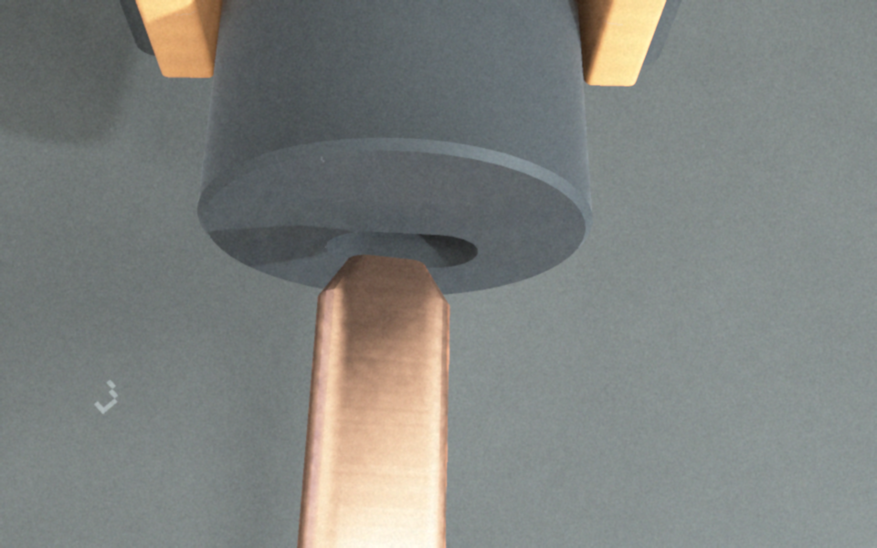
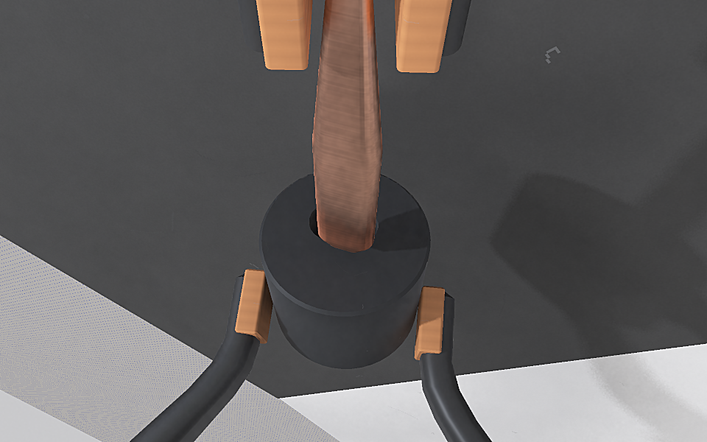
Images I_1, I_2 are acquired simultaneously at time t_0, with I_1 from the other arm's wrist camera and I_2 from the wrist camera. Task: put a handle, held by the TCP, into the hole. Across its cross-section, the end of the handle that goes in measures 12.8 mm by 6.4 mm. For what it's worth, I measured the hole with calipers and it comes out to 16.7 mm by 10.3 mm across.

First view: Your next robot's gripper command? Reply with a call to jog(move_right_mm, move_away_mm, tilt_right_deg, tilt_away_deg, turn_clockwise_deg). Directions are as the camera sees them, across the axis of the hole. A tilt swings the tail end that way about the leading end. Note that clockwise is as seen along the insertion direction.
jog(1.6, 7.8, 1, 1, -8)
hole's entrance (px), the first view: [402, 250]
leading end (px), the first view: [386, 263]
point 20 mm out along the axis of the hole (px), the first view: [398, 435]
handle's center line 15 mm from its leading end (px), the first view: [378, 417]
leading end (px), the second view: [345, 242]
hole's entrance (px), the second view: [343, 223]
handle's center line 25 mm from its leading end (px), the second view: [346, 180]
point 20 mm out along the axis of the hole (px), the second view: [342, 174]
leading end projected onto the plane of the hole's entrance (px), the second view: [346, 252]
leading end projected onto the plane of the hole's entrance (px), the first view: [387, 222]
